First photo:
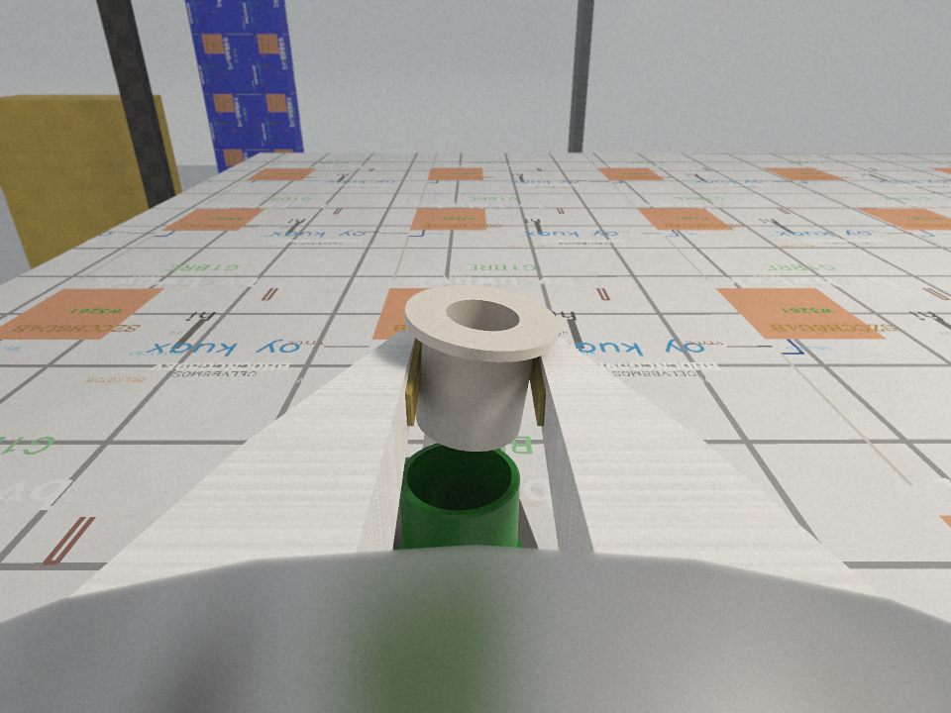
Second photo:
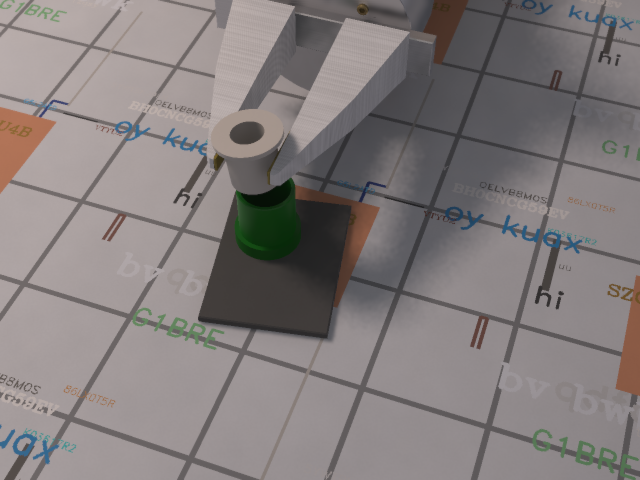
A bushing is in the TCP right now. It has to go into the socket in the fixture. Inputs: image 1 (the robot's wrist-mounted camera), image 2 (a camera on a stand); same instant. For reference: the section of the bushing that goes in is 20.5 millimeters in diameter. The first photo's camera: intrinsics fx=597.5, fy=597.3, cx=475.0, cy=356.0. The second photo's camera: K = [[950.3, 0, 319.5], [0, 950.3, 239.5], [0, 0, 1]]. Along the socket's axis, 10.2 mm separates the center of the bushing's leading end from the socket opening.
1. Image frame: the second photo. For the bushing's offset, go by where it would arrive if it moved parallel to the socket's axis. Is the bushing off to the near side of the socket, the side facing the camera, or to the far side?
near
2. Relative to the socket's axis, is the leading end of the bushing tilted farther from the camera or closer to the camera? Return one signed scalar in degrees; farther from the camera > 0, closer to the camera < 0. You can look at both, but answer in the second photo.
-3
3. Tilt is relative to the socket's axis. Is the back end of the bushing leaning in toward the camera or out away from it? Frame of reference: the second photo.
away
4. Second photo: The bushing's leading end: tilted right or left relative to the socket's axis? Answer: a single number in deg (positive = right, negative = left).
6
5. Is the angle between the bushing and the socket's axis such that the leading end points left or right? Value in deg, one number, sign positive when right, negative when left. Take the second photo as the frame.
6
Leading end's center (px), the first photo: (468, 419)
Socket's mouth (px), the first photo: (459, 474)
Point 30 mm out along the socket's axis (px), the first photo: (457, 337)
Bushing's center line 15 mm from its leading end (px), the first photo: (477, 351)
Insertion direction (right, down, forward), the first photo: [0.00, 0.89, 0.46]
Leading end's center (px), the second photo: (256, 176)
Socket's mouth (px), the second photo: (265, 188)
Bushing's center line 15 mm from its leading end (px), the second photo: (250, 147)
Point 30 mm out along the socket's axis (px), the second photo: (262, 133)
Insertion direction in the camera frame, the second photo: [0.00, 0.64, 0.76]
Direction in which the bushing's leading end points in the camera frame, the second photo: [0.11, 0.67, 0.73]
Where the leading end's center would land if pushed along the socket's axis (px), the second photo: (257, 193)
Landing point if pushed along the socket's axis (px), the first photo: (468, 461)
